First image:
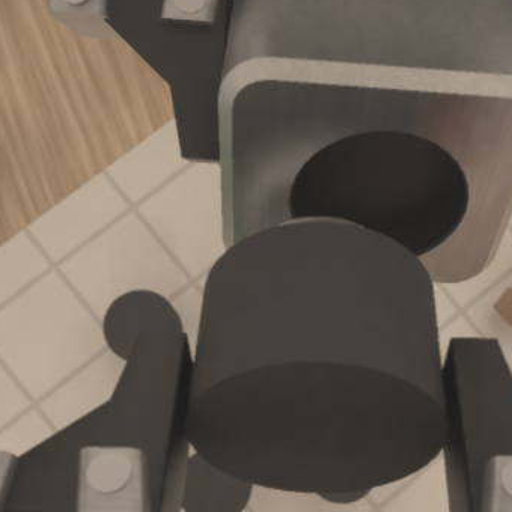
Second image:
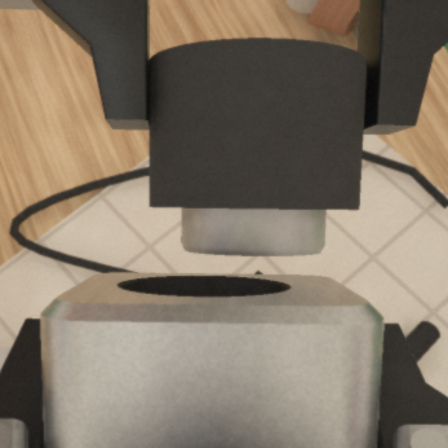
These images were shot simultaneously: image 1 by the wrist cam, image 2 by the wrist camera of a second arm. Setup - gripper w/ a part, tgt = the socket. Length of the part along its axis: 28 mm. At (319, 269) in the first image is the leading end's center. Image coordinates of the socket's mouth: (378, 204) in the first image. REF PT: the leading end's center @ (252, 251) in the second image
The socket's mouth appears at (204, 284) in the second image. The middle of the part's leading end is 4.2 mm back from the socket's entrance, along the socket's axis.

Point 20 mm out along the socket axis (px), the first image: (383, 316)
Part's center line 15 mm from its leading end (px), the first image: (317, 353)
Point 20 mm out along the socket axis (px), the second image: (205, 140)
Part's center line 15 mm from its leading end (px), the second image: (254, 152)
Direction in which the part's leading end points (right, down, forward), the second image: [-0.01, 0.99, 0.17]
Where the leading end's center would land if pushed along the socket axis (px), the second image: (251, 278)
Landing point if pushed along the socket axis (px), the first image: (319, 248)
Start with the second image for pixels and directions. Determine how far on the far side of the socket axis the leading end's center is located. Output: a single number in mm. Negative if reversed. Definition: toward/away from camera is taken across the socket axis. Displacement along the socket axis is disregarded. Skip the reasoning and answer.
+9.8
